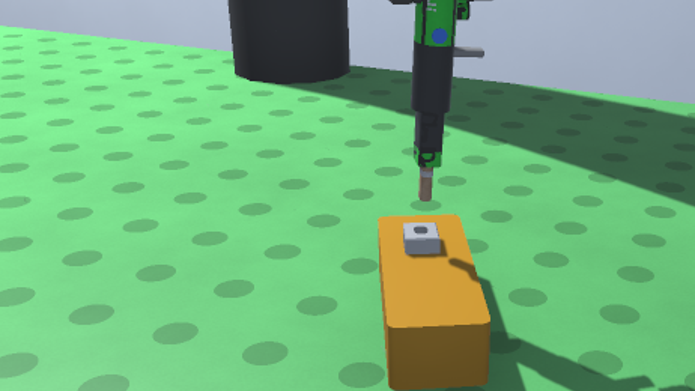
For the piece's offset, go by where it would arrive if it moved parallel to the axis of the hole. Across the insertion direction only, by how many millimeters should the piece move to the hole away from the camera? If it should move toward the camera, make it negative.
+2.3 mm
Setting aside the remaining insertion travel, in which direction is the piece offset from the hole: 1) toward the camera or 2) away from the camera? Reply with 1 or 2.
1
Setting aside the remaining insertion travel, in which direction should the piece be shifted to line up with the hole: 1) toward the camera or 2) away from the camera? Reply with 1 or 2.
2
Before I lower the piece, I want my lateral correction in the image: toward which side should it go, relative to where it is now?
The left.
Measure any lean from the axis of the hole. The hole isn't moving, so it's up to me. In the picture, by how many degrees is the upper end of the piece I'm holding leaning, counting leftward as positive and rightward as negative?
-3.3°
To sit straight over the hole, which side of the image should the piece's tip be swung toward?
Right
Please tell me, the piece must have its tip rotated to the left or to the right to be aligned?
To the right.
